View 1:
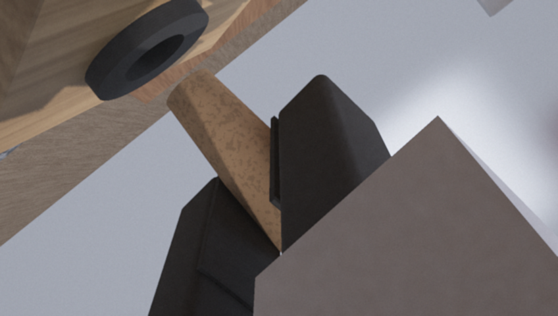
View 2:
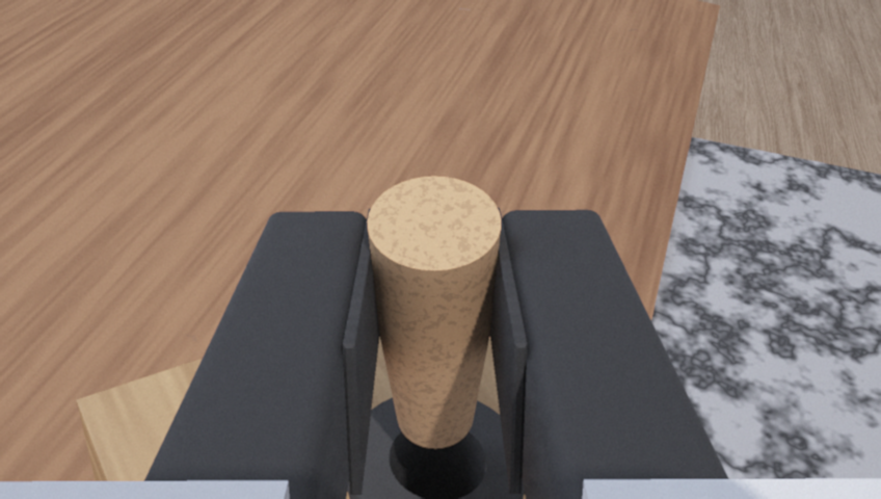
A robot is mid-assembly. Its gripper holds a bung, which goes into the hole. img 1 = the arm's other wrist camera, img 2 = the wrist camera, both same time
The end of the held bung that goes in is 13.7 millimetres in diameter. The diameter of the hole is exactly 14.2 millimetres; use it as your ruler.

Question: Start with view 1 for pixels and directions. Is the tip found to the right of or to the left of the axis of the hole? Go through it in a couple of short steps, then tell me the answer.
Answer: Tip at (188, 87), hole at (154, 58)
Gap along the axis ≈ 8.3 mm
Pushed straight in, it lands at (161, 54)
Its miss has a component of 7.8 px right
Scale that way ≈ 5.2 px/mm
Offset = 7.8 / 5.2 = 1.5 mm
Answer: Right

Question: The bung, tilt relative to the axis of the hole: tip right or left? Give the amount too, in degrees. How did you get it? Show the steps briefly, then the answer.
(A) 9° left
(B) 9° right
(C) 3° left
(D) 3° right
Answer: Tip at (188, 87)
20 mm back along its center line: (255, 164)
If it were straight, that would be at (251, 169)
The difference has a component of 5.8 px right
At about 5.24 px/mm, that's 5.8 / 5.24 = 1.1 mm
Its rear end leans asin(1.1 / 20) = 3° that way, so its tip points left
Answer: C

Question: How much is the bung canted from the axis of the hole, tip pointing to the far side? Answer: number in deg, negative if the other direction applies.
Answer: 8

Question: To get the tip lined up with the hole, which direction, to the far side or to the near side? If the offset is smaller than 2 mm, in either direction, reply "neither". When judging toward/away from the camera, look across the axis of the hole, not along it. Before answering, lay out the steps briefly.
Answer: View 1: tip at (188, 87), hole at (154, 58)
View 2: tip at (435, 415), hole at (438, 459)
Let g be the gap along the axis, d the offset away from view 1's camera, and s the offset to the right in view 1
s ≈ 1.5 mm
In view 1 it looks 8.2 mm out along the axis: 0.97 g + 0.25 d = 8.2
In view 2 it looks 5.8 mm out along the axis: 0.61 g + 0.78 d + 0.15 s = 5.8
Solving: g = 8.3 mm, d = 0.7 mm
Answer: neither
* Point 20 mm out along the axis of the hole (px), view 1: (219, 140)
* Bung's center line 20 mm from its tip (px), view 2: (434, 324)
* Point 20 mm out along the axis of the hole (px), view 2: (453, 363)
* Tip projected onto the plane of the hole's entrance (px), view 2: (429, 452)

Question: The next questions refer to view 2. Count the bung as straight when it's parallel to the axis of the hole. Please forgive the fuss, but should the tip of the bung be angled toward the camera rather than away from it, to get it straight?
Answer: Yes

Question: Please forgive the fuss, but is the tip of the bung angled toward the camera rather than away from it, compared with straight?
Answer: No

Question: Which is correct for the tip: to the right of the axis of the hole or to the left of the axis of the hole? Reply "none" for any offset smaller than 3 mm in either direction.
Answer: none

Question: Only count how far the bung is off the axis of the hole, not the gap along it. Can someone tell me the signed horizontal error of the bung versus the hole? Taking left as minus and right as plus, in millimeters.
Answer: -1.3 mm
